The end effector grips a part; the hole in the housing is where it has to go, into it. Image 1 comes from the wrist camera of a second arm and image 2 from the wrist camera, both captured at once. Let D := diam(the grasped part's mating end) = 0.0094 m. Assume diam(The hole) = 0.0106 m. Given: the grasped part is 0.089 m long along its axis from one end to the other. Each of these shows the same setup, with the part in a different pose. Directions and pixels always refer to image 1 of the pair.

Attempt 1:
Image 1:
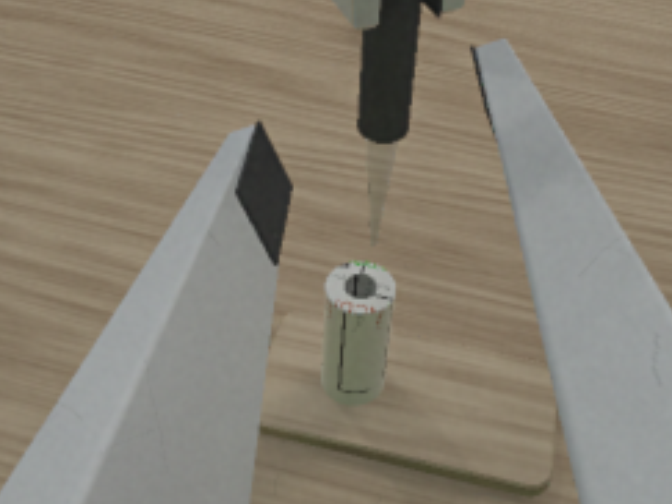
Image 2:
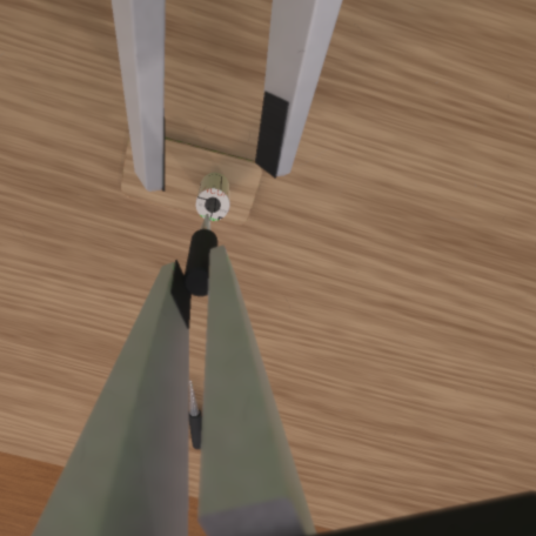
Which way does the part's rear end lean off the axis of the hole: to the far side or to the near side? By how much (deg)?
0°

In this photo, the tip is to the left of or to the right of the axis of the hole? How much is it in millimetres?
Right, 2.7 mm

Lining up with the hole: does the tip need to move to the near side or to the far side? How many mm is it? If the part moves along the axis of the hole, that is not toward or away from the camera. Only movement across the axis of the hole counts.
Near side, 1.4 mm
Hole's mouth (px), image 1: [360, 286]
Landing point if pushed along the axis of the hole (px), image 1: [369, 283]

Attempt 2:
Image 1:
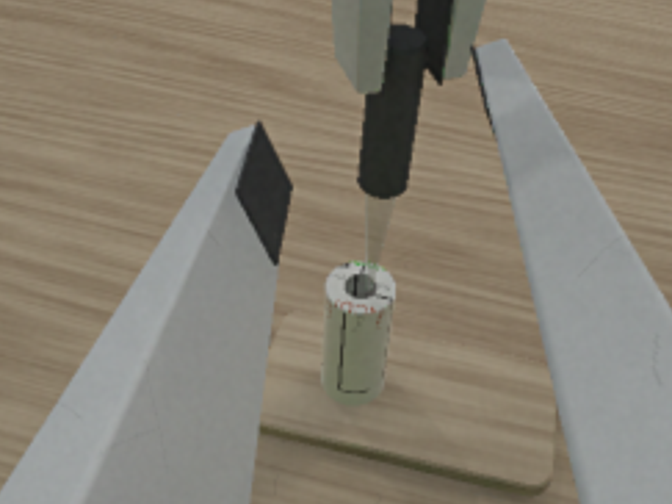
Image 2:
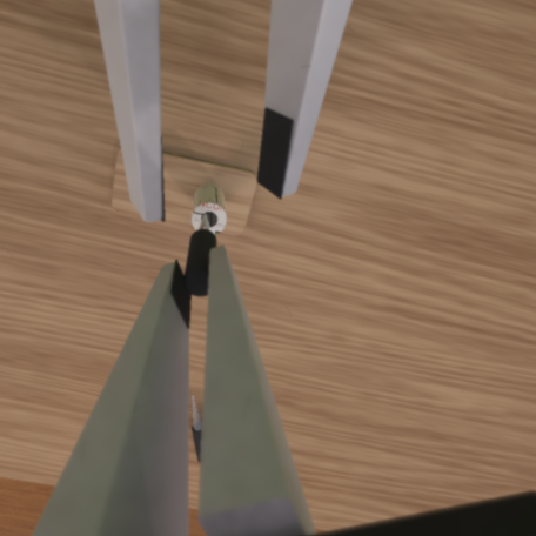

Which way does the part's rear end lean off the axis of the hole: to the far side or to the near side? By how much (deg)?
0°

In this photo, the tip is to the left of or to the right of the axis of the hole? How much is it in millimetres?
Right, 2.6 mm

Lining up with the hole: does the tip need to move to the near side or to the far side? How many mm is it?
Far side, 3.8 mm
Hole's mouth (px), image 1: [360, 286]
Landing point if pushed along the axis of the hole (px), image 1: [368, 296]

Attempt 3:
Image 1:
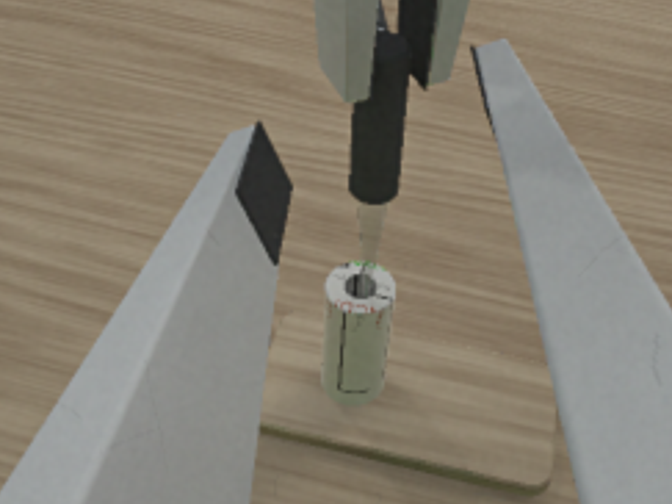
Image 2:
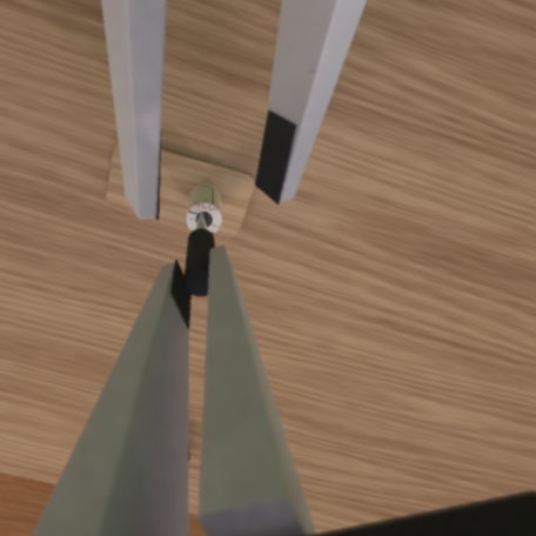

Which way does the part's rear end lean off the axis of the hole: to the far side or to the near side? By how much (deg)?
0°

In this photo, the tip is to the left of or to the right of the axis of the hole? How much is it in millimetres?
Right, 2.0 mm

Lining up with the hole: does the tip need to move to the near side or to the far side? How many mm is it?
Far side, 3.6 mm
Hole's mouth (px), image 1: [360, 286]
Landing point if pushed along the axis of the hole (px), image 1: [366, 295]

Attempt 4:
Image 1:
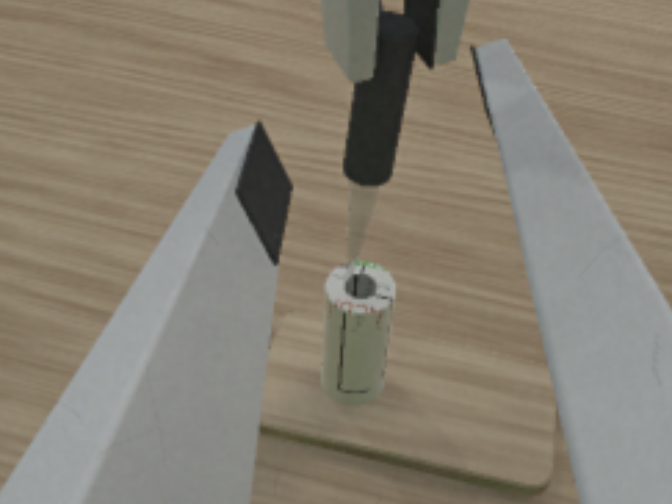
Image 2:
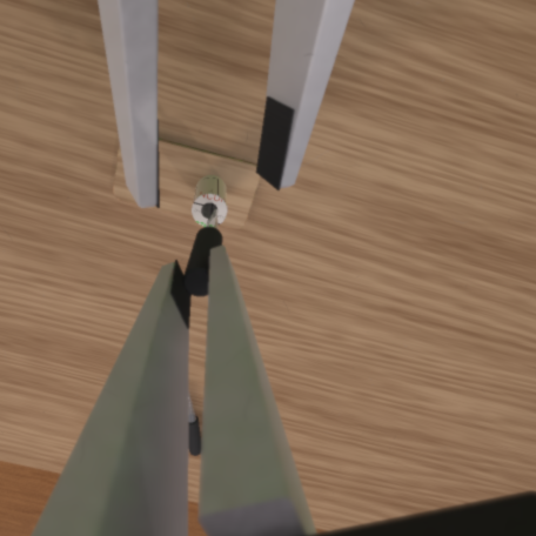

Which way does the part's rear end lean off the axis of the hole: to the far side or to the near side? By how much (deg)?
Far side, 1°

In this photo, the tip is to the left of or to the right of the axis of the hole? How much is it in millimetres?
Left, 3.8 mm

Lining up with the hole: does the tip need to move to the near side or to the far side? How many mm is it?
Far side, 2.0 mm
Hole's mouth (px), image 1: [360, 286]
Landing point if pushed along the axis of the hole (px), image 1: [348, 290]

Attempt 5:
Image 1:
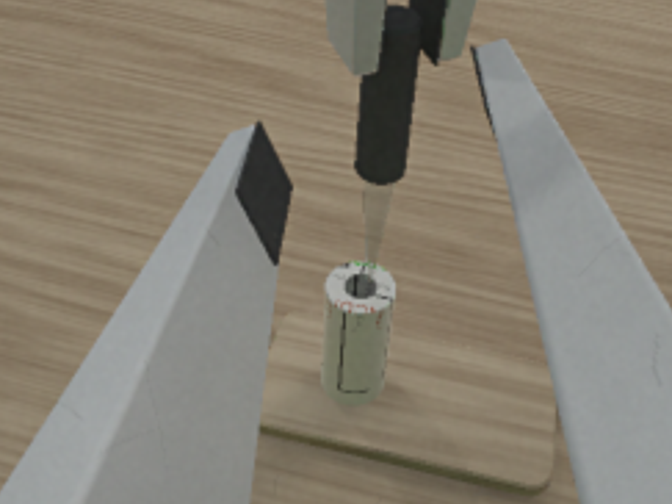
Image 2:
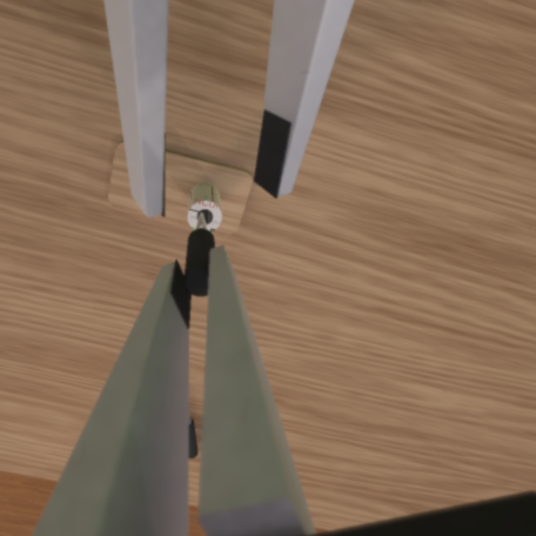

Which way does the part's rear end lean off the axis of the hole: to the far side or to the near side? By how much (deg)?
0°

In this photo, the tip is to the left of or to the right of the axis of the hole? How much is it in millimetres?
Right, 2.5 mm

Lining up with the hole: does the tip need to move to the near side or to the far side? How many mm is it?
Far side, 4.6 mm
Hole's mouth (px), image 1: [360, 286]
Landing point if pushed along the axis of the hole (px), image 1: [367, 298]
